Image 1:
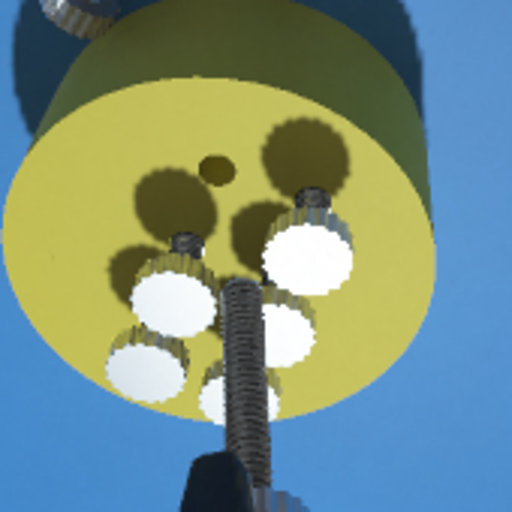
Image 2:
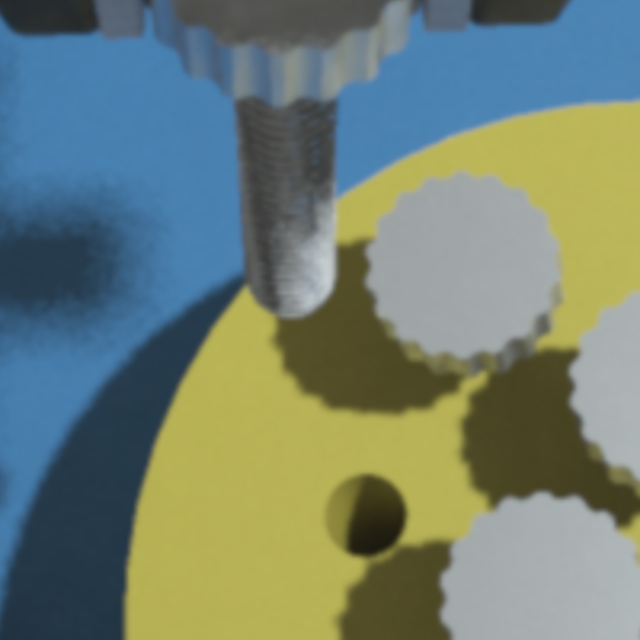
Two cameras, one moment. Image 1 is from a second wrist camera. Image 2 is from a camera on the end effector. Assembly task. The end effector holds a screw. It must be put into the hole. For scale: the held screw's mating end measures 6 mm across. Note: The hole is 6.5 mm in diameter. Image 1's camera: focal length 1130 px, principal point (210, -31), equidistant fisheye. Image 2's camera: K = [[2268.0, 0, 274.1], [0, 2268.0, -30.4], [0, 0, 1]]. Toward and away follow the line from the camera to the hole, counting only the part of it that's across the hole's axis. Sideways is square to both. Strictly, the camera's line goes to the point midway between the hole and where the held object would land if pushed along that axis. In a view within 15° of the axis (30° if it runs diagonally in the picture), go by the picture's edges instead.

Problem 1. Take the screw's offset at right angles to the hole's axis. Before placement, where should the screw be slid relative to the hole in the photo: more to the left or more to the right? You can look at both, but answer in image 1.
It should be slid more to the left.
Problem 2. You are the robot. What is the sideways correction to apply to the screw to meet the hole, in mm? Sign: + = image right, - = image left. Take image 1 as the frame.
-7 mm
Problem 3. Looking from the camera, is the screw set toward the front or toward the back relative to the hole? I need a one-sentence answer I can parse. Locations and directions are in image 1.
It is set toward the front.
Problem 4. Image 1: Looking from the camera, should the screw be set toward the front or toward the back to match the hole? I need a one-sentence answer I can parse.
It should be set toward the back.
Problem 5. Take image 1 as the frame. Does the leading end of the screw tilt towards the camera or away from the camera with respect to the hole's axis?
towards
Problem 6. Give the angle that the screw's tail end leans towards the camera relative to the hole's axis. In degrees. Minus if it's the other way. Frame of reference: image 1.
-6.3
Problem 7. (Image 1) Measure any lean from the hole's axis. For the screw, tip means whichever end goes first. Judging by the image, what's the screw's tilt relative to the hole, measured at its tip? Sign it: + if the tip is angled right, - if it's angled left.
-8.1°
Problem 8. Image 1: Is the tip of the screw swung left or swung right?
It's swung left.
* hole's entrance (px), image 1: (217, 170)
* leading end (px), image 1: (242, 291)
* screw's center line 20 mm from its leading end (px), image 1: (246, 400)
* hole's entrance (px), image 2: (365, 515)
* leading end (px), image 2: (289, 277)
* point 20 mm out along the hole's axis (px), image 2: (326, 453)
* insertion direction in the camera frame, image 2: [0.17, 0.43, 0.89]
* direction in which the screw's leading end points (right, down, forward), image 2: [0.01, 0.51, 0.86]
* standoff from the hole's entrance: 35 mm
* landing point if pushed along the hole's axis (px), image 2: (362, 413)
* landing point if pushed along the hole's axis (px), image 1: (262, 161)
